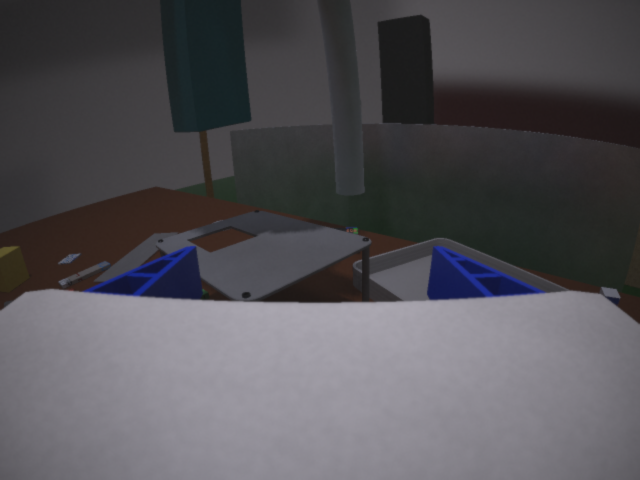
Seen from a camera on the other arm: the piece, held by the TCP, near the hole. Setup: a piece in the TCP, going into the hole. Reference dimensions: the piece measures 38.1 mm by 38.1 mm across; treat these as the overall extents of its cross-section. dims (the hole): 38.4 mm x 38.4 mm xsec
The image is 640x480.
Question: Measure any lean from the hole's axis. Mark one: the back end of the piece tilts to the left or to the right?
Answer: left
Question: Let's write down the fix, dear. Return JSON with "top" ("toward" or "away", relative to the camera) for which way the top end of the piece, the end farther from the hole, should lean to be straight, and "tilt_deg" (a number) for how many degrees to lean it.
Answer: {"top": "away", "tilt_deg": 5}
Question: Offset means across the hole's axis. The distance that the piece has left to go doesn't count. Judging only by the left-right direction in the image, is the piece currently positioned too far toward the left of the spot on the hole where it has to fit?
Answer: No
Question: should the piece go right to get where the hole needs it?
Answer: no
